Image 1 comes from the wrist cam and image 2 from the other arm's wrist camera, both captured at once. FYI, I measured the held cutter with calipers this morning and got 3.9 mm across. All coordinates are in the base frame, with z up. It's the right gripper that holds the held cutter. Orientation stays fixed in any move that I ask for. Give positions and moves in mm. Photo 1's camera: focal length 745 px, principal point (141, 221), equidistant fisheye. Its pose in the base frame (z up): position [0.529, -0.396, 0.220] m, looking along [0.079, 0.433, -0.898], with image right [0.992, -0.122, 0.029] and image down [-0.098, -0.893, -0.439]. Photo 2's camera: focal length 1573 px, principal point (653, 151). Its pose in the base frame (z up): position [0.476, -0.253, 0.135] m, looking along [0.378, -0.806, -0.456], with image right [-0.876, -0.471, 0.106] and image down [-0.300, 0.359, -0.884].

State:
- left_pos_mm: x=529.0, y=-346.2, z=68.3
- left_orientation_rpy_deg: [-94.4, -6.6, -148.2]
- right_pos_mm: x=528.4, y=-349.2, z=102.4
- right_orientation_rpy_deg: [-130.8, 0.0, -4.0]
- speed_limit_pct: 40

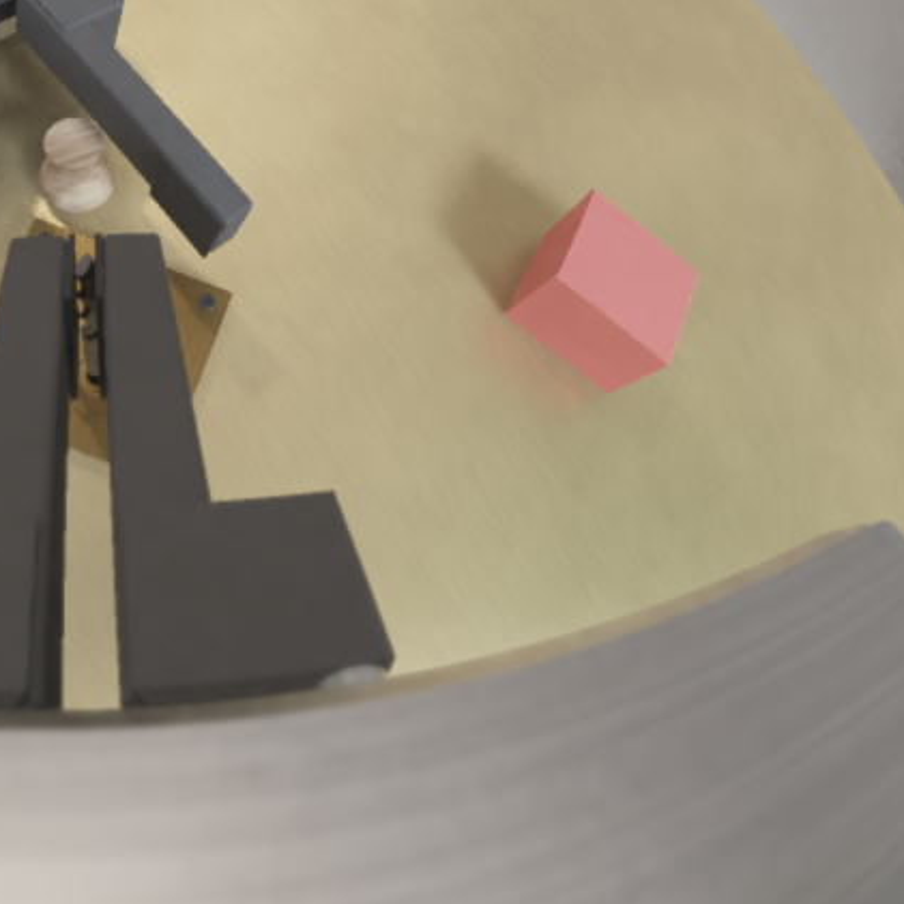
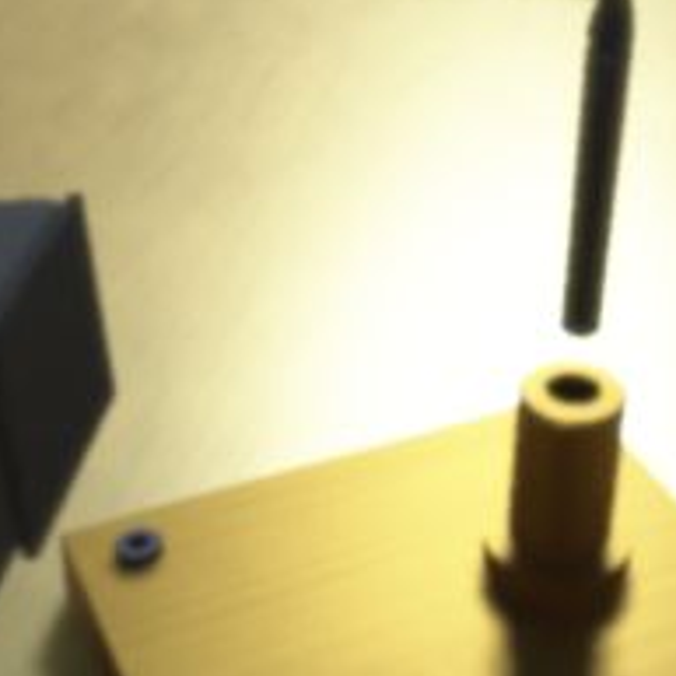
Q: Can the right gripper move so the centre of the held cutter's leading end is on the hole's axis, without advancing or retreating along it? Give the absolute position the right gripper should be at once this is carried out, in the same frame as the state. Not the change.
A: x=528.5, y=-349.4, z=102.4
